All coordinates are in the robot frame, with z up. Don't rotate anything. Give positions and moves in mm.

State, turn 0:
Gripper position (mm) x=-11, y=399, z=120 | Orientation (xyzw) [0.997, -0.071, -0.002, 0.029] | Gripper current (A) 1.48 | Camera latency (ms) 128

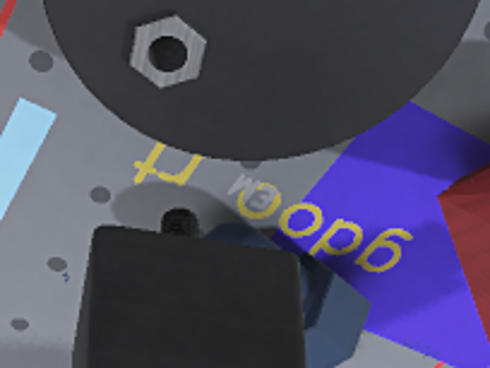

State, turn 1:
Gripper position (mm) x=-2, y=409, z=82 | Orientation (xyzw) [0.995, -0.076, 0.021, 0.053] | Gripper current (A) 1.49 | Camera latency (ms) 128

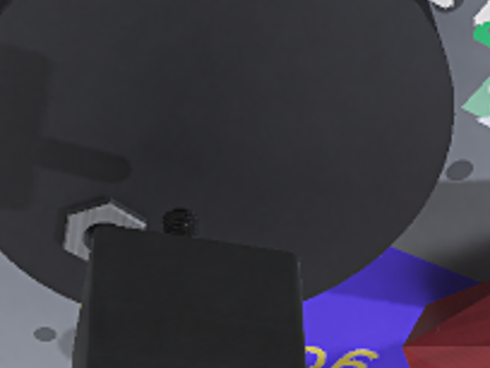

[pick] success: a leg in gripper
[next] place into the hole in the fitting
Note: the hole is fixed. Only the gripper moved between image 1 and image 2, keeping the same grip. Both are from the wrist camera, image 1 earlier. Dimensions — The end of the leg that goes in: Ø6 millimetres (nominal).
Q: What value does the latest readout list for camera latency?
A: 128 ms
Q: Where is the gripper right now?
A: x=-2, y=409, z=82
